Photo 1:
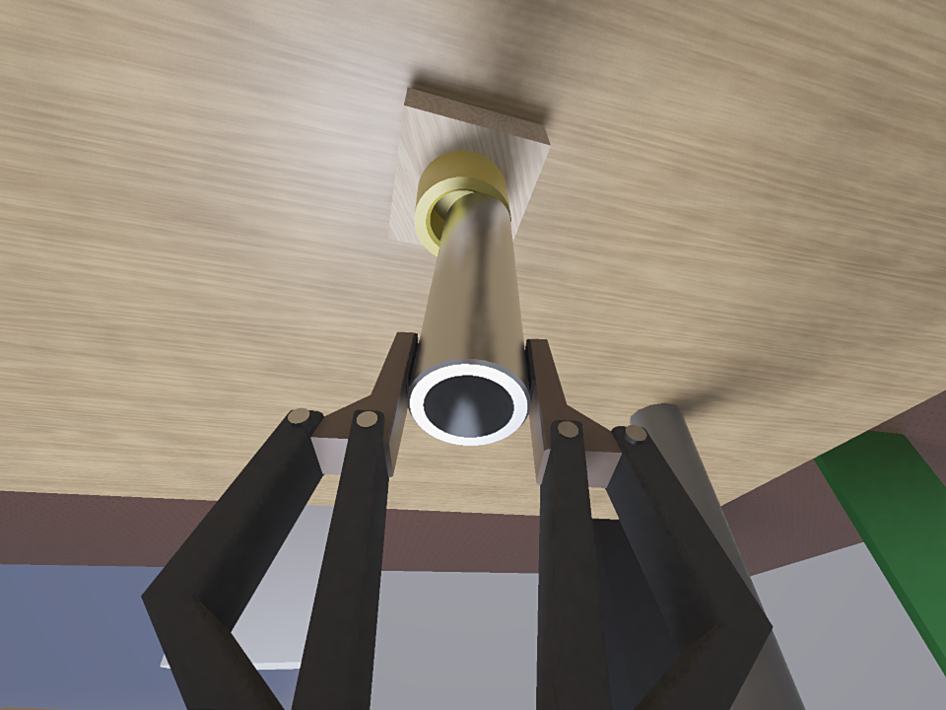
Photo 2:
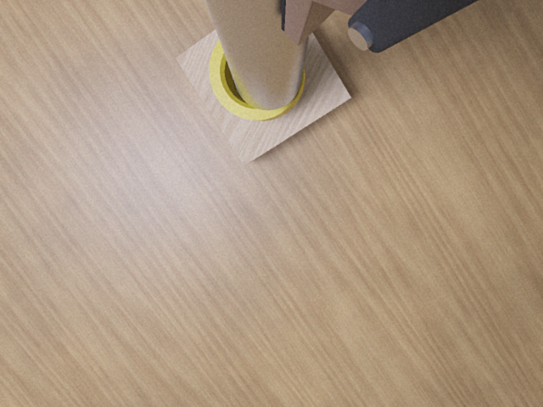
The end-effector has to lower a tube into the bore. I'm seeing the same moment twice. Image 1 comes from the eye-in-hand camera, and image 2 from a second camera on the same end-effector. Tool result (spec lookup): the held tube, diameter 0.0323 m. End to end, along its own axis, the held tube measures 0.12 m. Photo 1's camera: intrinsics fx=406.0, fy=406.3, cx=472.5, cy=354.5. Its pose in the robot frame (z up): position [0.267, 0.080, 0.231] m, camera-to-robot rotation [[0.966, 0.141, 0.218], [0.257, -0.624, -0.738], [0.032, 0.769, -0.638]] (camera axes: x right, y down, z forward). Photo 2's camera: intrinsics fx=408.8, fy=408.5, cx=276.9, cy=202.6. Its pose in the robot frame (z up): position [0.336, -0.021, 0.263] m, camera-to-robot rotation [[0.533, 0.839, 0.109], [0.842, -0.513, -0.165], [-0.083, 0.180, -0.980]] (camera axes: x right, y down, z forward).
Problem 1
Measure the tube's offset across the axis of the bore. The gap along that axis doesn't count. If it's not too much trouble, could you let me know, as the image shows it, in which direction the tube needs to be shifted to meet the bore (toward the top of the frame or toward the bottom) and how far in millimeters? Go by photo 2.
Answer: Toward the top of the frame, 3.7 mm
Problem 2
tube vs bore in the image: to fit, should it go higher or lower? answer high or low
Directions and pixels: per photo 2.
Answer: high
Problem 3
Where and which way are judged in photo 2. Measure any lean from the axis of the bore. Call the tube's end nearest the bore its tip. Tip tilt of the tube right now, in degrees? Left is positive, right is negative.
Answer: +5°
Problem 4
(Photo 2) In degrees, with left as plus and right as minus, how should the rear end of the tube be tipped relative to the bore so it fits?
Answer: +5°
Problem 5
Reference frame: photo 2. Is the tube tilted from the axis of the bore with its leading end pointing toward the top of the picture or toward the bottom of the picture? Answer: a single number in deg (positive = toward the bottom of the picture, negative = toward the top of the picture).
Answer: 10
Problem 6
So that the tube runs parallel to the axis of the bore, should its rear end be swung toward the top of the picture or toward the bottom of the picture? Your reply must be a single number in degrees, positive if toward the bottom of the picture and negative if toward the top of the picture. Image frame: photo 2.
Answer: 10
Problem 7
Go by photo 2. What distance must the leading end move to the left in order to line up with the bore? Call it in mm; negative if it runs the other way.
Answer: 6.4
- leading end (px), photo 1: (477, 226)
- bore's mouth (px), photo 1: (463, 224)
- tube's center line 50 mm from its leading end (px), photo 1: (475, 276)
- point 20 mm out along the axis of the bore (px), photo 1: (463, 248)
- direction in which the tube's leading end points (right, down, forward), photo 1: [0.03, -0.64, 0.77]
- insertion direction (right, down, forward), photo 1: [-0.03, -0.77, 0.64]
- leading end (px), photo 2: (267, 77)
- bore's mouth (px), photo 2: (256, 71)
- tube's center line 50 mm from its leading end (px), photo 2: (264, 36)
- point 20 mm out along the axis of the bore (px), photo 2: (250, 65)
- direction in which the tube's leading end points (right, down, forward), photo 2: [0.00, 0.00, 1.00]
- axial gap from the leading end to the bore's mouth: 4.9 mm
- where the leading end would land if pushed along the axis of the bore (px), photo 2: (268, 78)
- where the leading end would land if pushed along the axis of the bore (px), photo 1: (477, 220)
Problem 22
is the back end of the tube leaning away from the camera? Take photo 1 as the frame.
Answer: no
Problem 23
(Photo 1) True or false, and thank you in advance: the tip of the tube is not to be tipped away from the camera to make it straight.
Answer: True
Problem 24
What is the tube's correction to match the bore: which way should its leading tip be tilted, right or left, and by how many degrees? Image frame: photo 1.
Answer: Left, 3 degrees
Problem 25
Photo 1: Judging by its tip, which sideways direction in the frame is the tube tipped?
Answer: Right
